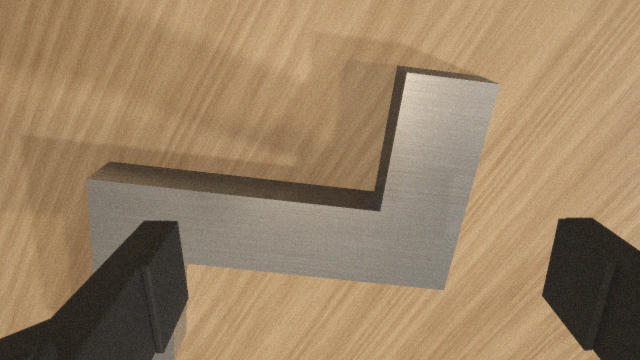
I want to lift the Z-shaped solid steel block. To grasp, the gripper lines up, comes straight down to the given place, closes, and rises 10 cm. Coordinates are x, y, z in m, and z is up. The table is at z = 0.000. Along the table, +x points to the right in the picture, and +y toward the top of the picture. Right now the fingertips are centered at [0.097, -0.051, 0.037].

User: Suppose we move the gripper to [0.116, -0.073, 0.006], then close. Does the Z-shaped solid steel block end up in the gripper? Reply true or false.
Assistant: false

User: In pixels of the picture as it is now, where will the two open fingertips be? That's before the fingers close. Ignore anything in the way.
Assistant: [283, 267] and [547, 265]
